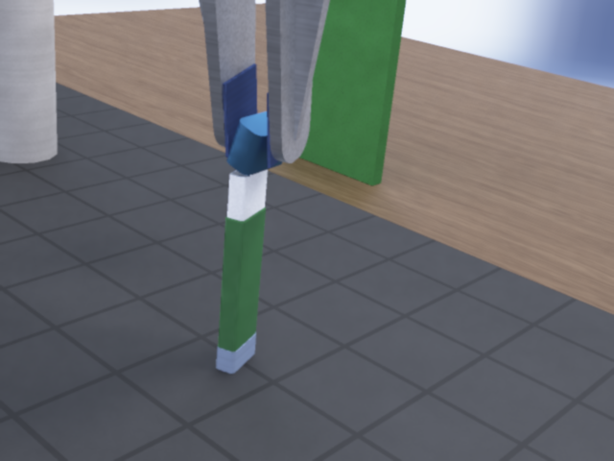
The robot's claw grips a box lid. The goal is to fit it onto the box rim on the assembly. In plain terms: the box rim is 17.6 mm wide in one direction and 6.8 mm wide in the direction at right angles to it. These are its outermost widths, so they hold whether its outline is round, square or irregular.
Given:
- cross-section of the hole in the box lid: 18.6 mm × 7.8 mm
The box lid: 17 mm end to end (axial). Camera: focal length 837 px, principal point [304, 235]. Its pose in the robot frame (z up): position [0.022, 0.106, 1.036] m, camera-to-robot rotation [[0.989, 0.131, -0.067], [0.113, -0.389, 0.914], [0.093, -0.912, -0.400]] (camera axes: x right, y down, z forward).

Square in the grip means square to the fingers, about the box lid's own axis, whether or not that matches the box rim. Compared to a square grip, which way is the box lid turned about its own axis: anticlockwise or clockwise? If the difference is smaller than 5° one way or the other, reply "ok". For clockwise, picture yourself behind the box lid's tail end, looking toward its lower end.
Clockwise
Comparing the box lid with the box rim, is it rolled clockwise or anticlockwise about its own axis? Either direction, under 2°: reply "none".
Clockwise
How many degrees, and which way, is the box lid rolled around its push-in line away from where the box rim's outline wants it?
13° clockwise.
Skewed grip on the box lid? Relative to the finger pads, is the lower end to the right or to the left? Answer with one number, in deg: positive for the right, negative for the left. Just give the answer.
-18
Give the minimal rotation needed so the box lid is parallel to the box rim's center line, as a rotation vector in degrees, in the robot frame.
[-10, -15, 0]
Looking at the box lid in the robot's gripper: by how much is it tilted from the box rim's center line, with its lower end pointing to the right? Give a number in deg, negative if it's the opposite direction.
-13
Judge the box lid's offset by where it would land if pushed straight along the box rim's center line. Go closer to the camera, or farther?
Farther.
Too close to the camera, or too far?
Too close.
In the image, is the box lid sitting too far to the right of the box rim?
Yes
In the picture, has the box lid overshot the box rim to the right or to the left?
It has overshot to the right.
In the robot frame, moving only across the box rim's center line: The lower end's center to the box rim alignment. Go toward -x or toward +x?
-x
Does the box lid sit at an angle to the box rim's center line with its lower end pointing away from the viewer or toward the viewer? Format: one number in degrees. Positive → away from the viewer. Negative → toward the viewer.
13
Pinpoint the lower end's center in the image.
[254, 161]
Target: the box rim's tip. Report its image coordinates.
[249, 169]
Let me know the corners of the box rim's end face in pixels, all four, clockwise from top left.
[228, 174], [252, 161], [268, 165], [245, 178]
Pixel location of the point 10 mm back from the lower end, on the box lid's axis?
[263, 138]
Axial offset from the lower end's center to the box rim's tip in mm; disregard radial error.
3.8 mm
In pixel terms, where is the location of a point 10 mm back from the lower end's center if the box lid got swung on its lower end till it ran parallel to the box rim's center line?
[256, 134]
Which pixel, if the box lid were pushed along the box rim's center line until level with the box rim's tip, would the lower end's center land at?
[253, 172]
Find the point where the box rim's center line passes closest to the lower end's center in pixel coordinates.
[249, 159]
